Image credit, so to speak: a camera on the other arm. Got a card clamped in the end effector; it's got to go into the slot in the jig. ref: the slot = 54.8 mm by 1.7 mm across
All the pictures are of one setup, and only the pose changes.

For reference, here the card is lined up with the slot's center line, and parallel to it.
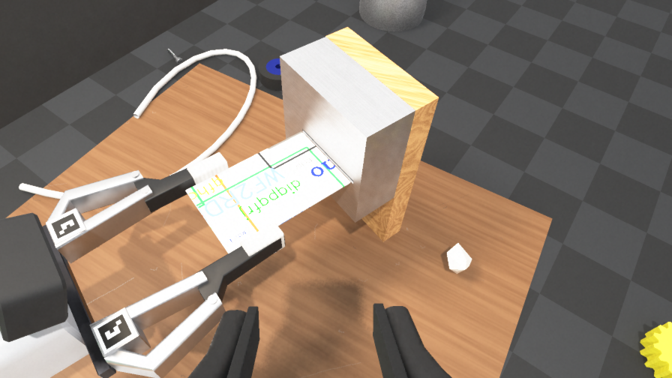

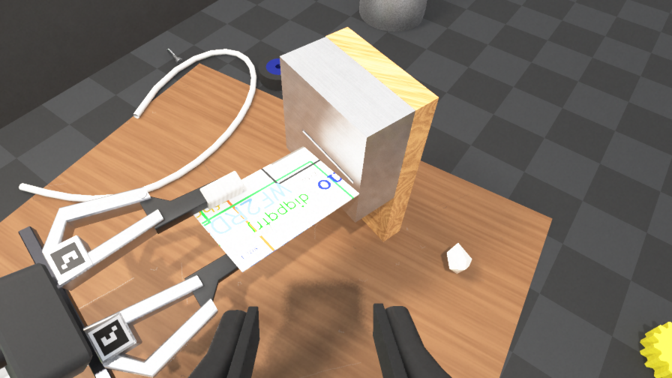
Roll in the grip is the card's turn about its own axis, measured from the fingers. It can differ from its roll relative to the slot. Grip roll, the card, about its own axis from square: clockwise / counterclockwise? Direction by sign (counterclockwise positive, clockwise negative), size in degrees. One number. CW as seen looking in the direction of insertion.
24

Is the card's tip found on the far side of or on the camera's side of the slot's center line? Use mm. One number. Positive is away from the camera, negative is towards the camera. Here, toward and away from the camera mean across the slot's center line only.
-4.5

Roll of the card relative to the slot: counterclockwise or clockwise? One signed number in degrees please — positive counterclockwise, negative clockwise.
3

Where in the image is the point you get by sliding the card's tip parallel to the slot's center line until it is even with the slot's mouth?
[335, 165]

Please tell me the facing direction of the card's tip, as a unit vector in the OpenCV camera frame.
[0.74, -0.46, 0.49]

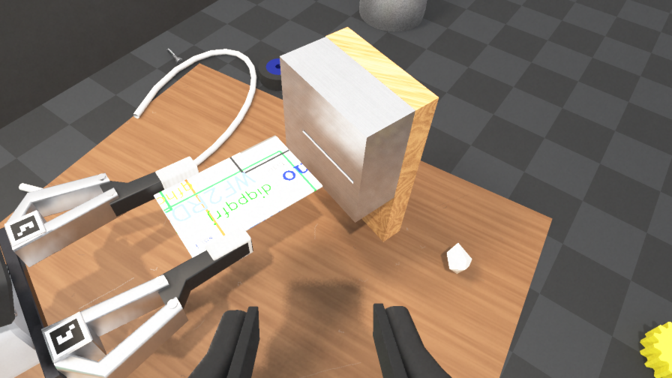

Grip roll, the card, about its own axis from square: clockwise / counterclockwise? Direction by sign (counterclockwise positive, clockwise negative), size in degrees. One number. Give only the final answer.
0

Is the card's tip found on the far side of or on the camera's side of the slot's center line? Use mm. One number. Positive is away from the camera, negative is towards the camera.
1.9

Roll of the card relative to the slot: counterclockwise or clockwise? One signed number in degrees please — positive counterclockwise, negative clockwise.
2

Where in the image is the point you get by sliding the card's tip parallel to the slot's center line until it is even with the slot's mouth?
[321, 147]

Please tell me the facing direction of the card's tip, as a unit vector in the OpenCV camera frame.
[0.80, -0.46, 0.38]

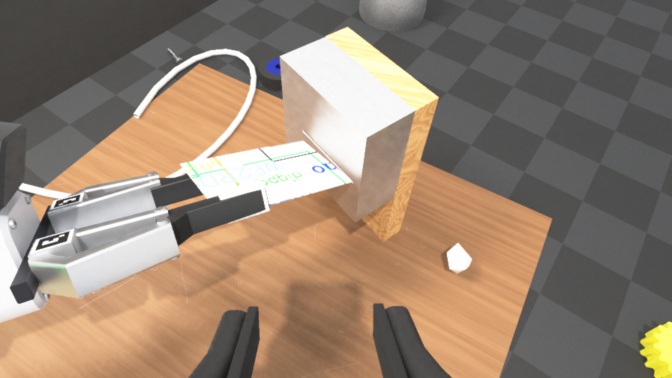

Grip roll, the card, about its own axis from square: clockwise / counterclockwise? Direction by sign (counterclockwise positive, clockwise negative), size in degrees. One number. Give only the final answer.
-19

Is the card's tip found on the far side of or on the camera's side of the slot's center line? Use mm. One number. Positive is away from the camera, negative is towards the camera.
-1.7

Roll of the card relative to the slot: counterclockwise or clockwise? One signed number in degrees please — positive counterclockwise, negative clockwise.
11

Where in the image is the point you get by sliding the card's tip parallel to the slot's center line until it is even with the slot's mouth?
[329, 157]

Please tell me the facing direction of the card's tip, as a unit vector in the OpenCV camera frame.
[0.78, -0.21, 0.59]

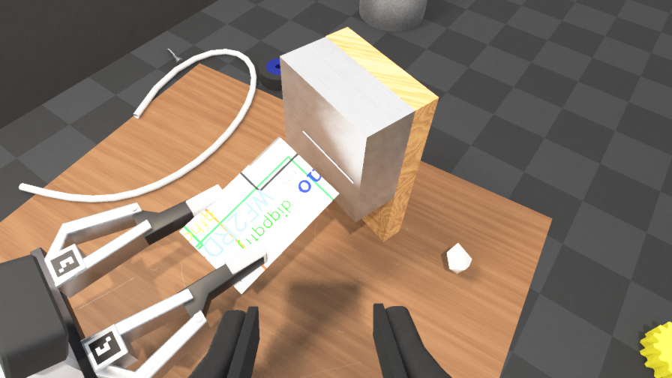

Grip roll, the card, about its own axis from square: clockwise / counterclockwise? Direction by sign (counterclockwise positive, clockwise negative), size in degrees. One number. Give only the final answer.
-17

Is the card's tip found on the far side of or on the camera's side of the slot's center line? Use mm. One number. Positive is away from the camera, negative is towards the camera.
0.0

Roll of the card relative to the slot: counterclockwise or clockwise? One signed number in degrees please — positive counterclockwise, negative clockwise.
-21

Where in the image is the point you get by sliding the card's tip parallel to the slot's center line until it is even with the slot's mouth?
[326, 154]

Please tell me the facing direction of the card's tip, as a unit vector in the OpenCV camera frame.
[0.69, -0.70, 0.19]

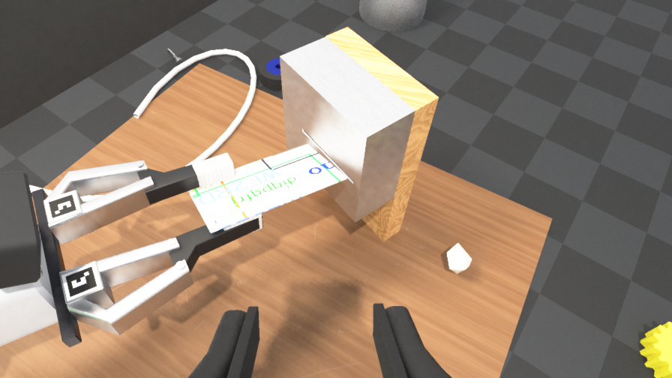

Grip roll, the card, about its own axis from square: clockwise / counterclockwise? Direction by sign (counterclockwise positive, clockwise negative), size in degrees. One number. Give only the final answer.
19

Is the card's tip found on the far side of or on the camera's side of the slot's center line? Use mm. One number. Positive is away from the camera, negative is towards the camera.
-1.6

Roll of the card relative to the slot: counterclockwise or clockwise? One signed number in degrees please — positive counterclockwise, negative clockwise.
19

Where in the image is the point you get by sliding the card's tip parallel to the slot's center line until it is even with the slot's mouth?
[329, 157]

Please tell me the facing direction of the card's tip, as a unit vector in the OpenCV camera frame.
[0.87, -0.35, 0.36]
